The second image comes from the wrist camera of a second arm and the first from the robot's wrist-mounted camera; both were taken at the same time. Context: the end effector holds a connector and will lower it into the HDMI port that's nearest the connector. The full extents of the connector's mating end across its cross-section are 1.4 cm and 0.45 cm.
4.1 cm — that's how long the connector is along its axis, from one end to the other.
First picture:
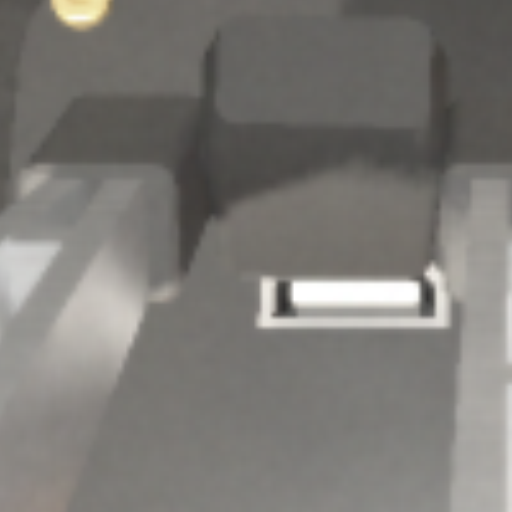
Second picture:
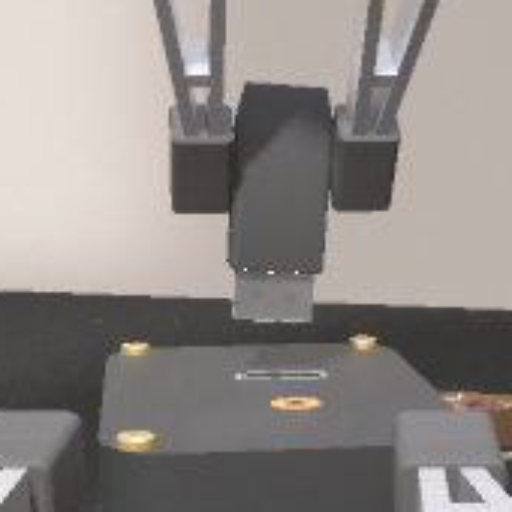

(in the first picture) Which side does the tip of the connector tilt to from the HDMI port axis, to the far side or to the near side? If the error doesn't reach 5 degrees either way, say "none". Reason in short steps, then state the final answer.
Tip at x=327, y=256
30 mm back along its center line: x=325, y=129
If it were straight, that would be at x=290, y=127
The difference has a component of 9.9 px to the near side
At about 13.27 px/mm, that's 9.9 / 13.27 = 0.7 mm
Its top leans asin(0.7 / 30) = 1° that way, so its tip points to the far side
=> none
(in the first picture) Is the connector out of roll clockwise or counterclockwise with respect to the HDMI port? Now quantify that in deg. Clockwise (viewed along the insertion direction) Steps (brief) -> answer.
Across its tip, its midline runs from x=243, y=254 to x=410, y=258
Matched to the HDMI port, that would run from x=243, y=254 to x=410, y=258
So it's rolled about 0°
=> 0 degrees
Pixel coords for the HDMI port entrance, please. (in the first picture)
x=354, y=290
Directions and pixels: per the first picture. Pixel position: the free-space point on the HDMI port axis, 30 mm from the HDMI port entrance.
x=325, y=175
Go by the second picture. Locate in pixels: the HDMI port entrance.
x=280, y=375
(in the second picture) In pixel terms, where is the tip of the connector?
x=271, y=319
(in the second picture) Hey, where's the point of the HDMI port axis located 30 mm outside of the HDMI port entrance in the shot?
x=277, y=207
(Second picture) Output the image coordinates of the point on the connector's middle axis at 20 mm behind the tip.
x=278, y=206
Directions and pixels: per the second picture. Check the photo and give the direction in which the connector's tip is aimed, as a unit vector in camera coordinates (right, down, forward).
[-0.08, 0.97, 0.23]
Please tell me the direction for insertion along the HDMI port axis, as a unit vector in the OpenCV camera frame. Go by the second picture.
[0.00, 0.97, 0.24]
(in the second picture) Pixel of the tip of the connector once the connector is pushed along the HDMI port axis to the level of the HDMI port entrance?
x=272, y=375
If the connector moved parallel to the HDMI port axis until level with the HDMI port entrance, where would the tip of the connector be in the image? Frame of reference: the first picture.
x=336, y=291
